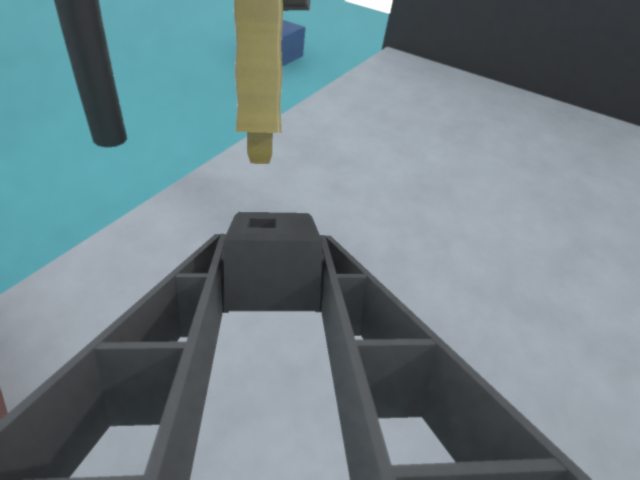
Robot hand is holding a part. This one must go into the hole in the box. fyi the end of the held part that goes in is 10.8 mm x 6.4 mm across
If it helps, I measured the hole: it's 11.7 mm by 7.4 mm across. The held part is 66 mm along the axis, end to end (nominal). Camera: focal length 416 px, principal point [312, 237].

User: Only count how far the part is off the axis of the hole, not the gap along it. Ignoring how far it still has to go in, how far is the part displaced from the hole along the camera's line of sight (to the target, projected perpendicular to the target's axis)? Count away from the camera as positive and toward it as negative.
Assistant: +2.0 mm
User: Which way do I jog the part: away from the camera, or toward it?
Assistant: toward
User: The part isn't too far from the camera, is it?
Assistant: Yes, it is.
